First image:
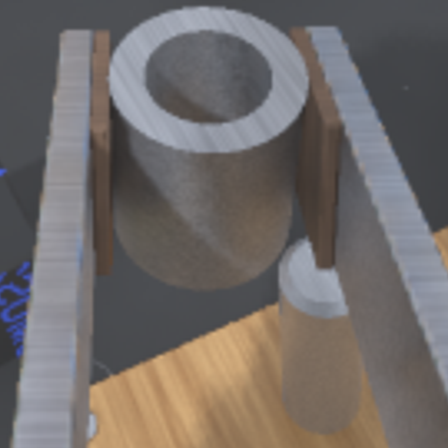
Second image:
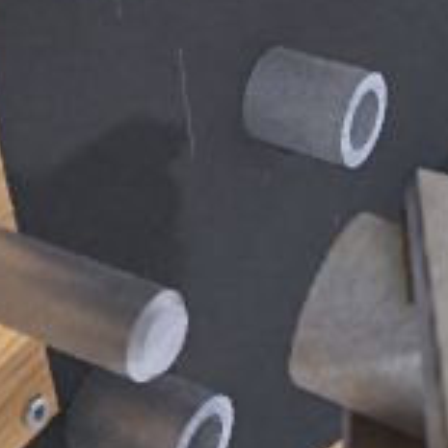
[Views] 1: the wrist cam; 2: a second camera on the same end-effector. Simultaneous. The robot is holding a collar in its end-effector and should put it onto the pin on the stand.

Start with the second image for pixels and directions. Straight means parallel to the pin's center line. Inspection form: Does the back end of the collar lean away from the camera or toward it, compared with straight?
The back end leans 7° away from the camera.
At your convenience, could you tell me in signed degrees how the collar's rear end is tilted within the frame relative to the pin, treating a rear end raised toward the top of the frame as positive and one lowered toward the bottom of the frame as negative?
-3°
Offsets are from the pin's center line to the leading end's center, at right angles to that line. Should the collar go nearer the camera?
No
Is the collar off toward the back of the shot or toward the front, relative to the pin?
Toward the front
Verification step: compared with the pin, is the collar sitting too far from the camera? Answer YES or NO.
NO
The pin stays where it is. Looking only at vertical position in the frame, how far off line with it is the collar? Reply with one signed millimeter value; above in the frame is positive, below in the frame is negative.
+10.4 mm
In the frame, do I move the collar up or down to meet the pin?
down
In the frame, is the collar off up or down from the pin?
up
